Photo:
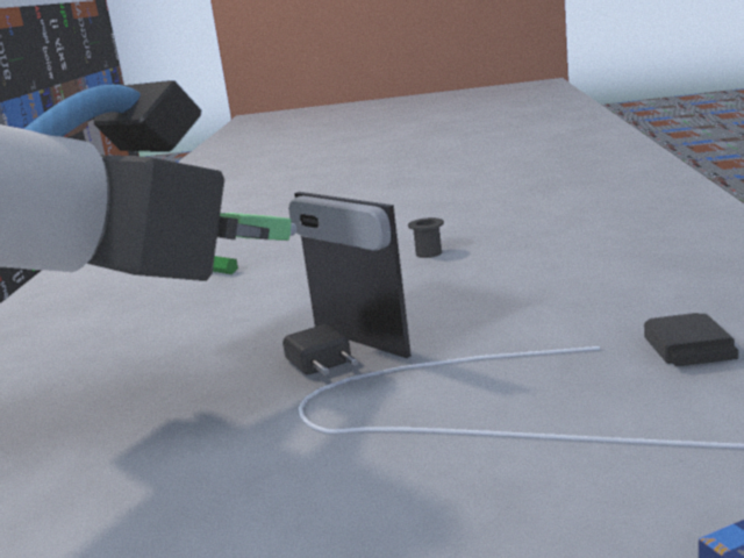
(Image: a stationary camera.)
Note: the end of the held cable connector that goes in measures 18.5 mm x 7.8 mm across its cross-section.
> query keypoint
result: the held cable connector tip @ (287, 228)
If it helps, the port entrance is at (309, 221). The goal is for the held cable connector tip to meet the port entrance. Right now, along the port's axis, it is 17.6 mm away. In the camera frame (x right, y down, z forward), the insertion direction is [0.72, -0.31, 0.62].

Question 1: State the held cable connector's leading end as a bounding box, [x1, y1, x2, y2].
[278, 221, 296, 236]
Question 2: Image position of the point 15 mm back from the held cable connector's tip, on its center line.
(267, 227)
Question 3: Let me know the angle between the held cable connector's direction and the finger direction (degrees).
4 degrees
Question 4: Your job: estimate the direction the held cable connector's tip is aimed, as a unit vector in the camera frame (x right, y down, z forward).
[0.74, 0.02, 0.68]
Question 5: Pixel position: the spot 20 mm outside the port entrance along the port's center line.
(284, 229)
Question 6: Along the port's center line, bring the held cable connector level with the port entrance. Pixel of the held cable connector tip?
(309, 221)
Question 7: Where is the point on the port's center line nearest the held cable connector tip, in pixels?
(287, 228)
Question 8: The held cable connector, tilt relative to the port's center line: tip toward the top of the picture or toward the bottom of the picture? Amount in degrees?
down, 18 degrees
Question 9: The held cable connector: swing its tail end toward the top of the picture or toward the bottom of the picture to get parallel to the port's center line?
down
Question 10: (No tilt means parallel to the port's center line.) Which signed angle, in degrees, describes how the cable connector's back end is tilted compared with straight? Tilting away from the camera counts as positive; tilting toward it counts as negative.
-5°
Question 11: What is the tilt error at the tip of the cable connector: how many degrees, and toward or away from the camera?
5° away from the camera
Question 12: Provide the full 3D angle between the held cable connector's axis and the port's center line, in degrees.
19 degrees
